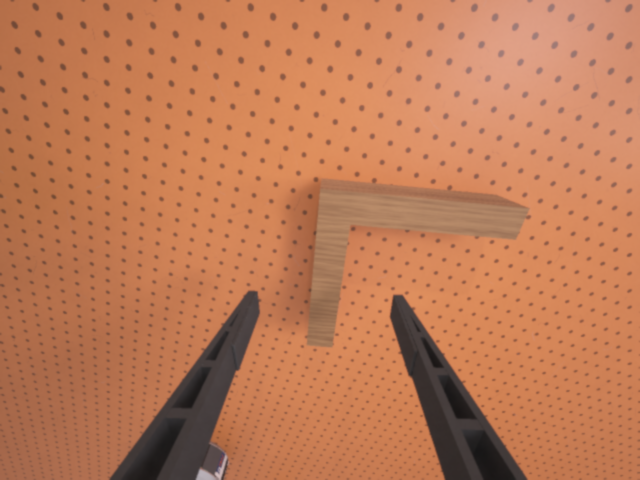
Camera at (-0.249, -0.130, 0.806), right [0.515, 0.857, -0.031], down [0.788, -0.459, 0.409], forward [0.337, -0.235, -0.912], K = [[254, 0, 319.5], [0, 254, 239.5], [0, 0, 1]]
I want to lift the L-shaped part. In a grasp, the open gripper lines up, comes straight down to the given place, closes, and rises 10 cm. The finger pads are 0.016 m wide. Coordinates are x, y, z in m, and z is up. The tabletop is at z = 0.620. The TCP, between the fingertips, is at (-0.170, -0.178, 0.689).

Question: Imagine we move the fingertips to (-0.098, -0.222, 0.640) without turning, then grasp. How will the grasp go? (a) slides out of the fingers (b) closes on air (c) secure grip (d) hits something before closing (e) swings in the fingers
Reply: b
